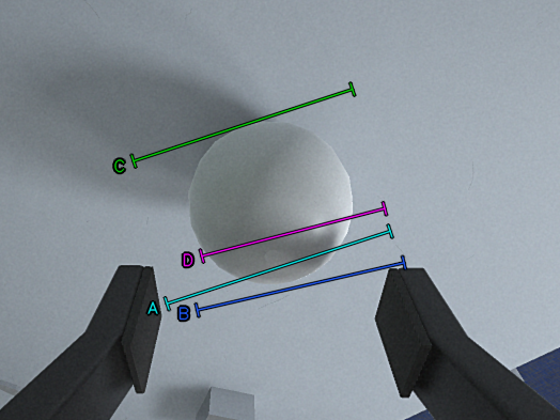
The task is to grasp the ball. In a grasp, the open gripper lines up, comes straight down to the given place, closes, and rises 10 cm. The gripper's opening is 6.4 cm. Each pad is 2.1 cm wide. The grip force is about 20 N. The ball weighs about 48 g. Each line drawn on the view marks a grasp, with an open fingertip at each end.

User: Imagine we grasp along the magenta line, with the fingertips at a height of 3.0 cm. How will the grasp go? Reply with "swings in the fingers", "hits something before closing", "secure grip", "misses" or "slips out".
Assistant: secure grip
